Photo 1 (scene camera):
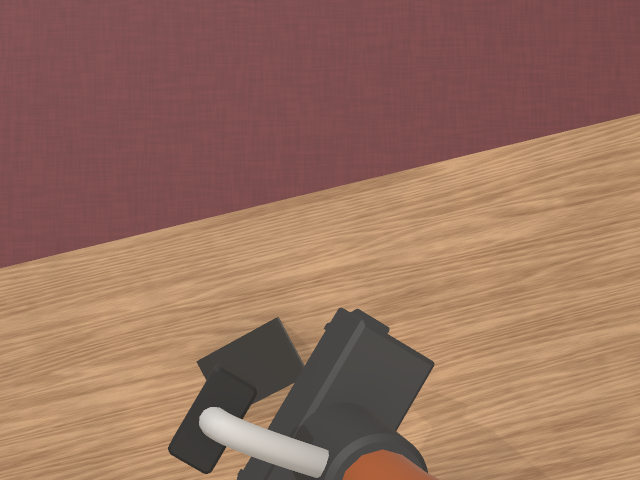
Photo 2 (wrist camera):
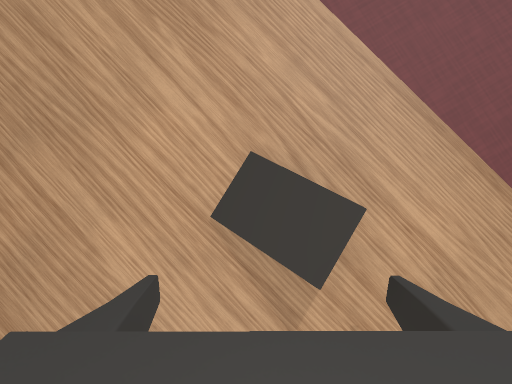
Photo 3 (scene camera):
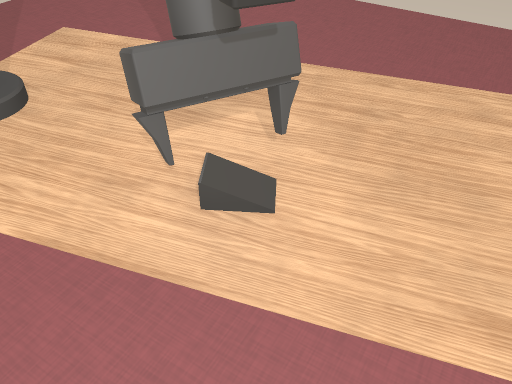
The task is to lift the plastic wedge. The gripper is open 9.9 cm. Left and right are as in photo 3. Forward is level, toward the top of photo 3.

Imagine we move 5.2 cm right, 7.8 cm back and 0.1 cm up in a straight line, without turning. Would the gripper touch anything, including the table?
No.
